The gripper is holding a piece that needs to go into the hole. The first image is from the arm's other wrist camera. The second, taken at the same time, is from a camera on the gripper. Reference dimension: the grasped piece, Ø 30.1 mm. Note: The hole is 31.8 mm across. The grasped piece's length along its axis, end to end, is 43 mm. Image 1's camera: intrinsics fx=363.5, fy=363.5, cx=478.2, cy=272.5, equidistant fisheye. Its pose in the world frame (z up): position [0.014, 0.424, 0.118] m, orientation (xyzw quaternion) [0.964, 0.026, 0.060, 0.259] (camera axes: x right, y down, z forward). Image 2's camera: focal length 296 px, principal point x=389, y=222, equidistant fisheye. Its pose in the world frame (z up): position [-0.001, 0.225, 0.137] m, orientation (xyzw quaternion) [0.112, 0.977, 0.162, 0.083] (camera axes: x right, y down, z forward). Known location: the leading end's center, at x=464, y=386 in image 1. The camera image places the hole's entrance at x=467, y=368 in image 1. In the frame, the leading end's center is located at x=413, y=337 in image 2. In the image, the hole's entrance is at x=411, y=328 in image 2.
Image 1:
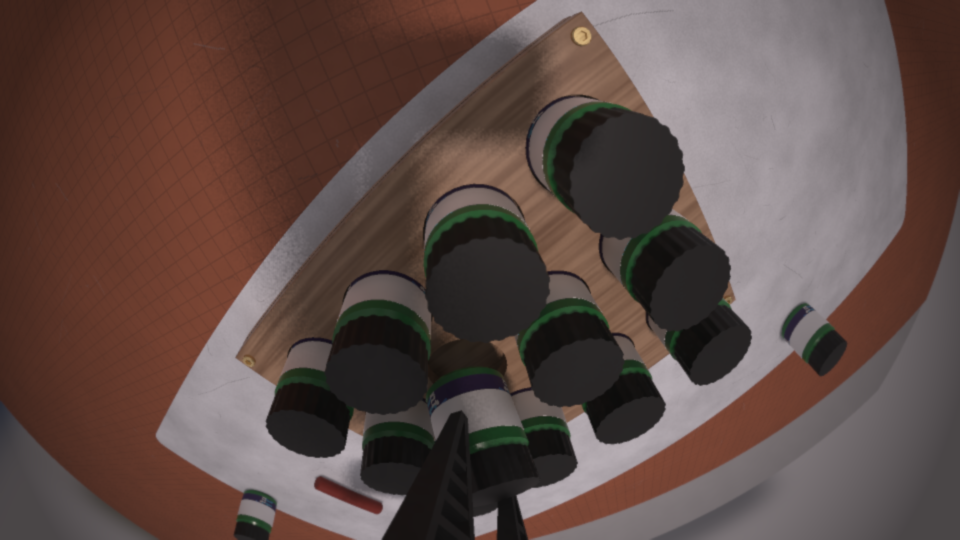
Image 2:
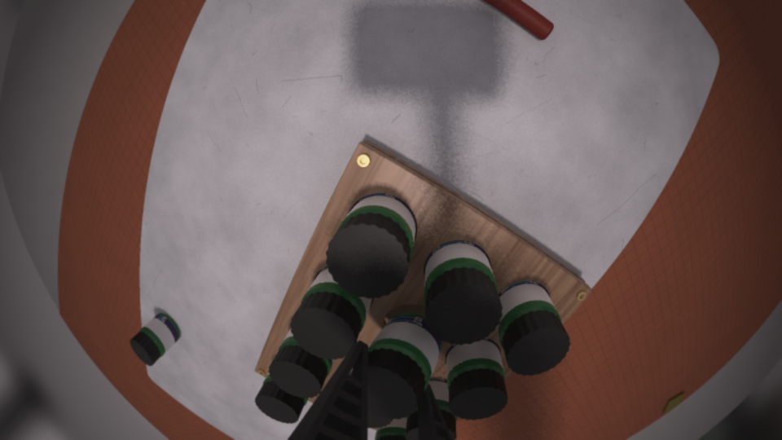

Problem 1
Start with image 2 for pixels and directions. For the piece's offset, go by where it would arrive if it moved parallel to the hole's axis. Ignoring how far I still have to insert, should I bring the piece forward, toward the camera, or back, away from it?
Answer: I should bring it back.

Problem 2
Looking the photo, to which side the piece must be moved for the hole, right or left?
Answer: Left

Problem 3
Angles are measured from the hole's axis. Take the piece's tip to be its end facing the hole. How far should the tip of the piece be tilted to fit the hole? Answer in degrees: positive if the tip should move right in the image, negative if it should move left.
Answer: -14°

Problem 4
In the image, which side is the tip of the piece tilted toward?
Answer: Right

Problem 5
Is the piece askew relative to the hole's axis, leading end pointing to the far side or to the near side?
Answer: Far side

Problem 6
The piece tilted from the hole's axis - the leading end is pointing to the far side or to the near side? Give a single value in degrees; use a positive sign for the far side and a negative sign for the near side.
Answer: 7
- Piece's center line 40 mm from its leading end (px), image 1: x=495, y=485
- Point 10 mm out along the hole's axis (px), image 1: x=469, y=387
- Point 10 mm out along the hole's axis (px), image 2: x=410, y=341
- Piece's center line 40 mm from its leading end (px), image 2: x=384, y=389
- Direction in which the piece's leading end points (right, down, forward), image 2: [0.35, -0.19, 0.92]
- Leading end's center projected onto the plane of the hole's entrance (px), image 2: x=414, y=326
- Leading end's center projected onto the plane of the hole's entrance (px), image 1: x=462, y=370

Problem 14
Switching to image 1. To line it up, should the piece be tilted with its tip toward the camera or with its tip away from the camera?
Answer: Tilt it 12° with its tip away from the camera.

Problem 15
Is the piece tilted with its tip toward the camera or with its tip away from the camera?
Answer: It's tilted 12° with its tip toward the camera.
